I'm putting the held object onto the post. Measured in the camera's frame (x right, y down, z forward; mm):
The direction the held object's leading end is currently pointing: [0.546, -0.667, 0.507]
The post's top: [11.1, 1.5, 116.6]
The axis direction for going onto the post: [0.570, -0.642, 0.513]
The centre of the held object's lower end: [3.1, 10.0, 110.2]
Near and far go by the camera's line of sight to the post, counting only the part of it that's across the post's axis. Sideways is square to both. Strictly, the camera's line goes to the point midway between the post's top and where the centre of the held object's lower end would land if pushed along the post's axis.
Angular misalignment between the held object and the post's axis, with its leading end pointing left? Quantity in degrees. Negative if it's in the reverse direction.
2

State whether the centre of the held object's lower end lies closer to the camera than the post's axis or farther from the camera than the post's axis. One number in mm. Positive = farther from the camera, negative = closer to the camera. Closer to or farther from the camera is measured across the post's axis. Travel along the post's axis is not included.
0.5

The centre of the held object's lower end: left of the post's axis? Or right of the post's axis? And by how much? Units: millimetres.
0.4 mm left

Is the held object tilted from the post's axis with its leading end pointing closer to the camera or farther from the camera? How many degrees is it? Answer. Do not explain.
1° closer
